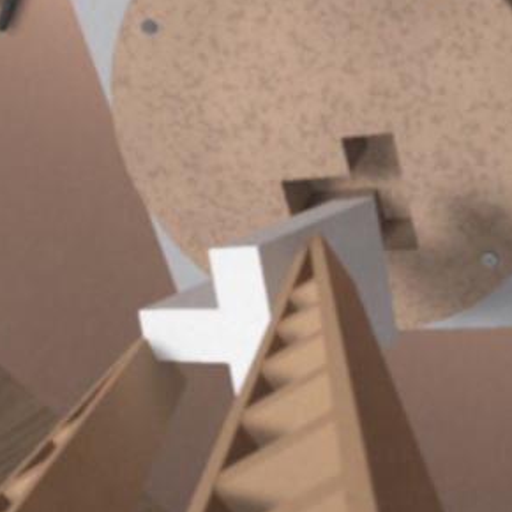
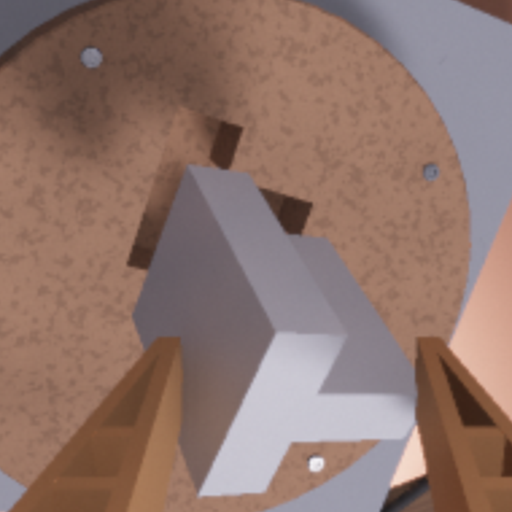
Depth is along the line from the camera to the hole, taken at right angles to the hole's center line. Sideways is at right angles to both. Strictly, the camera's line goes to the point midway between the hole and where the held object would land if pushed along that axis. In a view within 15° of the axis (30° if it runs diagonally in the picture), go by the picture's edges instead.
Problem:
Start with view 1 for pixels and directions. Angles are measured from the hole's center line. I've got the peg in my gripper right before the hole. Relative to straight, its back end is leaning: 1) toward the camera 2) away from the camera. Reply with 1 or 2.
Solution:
1
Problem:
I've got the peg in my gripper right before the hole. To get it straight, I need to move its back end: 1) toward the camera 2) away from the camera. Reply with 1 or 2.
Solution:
2
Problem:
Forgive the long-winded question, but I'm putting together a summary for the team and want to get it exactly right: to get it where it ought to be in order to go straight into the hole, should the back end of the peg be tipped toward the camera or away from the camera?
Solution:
Away
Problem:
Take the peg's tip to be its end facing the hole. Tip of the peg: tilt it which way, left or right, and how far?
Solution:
20° to the left
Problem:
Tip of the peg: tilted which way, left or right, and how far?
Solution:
20° to the right
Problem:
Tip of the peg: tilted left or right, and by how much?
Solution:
Right by 20°
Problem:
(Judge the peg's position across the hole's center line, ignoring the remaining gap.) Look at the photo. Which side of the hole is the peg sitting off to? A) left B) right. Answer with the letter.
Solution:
B
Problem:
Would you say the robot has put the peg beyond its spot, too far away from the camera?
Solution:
No
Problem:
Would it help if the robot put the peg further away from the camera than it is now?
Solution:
Yes
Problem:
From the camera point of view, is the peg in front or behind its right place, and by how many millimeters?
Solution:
In front, 4.1 mm
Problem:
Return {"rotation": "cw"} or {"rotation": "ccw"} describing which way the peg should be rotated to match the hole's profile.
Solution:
{"rotation": "cw"}
